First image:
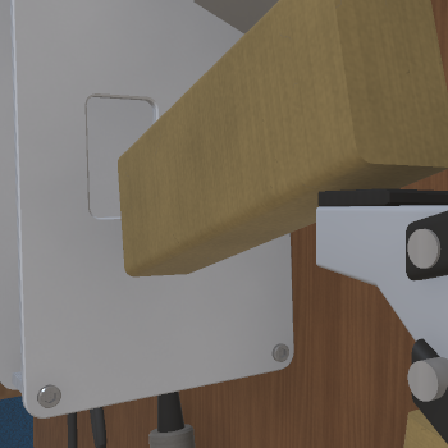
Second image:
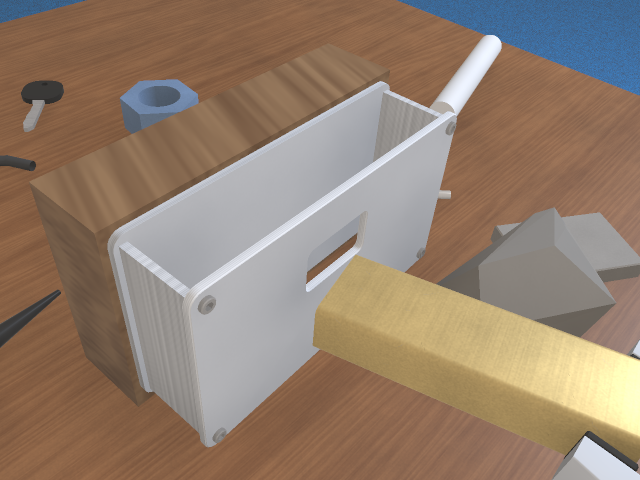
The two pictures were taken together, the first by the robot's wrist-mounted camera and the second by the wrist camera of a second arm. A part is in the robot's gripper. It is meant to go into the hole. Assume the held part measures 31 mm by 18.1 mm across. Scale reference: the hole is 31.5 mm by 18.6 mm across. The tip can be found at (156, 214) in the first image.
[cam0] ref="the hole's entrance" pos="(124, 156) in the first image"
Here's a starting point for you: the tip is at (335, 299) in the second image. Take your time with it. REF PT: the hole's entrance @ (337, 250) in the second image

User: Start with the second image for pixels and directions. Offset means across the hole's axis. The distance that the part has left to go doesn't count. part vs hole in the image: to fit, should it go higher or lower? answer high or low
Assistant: high

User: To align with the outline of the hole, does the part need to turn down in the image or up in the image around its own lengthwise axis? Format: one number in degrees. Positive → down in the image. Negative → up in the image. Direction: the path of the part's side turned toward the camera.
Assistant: 2

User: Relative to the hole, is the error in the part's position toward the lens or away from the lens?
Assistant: Toward the lens

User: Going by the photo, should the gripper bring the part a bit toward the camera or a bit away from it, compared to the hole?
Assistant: A bit away from the camera, 6.9 mm.

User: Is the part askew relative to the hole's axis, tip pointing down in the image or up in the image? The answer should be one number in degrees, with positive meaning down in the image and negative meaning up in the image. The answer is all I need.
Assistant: 11

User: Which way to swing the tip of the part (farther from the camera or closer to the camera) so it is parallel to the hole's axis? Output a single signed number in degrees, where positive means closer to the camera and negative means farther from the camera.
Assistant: -8

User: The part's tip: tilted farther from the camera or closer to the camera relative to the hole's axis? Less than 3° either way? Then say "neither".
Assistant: closer

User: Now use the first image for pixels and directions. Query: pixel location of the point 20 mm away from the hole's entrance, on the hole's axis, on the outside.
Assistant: (153, 151)

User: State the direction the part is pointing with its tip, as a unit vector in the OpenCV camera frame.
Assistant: [-0.54, 0.25, 0.81]

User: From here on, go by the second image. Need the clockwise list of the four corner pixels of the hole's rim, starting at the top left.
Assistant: (309, 254), (367, 209), (362, 248), (306, 293)

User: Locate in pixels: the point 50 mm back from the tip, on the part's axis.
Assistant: (483, 358)

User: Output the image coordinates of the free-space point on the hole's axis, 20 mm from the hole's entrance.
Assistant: (383, 279)

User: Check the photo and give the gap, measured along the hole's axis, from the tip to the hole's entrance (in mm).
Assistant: 11.9 mm

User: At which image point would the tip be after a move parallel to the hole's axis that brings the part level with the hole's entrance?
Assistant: (308, 281)

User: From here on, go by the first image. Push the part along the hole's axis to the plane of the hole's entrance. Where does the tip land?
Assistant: (139, 214)

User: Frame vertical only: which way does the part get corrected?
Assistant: Toward the top

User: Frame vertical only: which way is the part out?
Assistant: Toward the bottom

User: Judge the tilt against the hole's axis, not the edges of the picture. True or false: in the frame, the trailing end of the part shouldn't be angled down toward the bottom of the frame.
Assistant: False

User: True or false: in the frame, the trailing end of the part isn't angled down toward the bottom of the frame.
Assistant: True
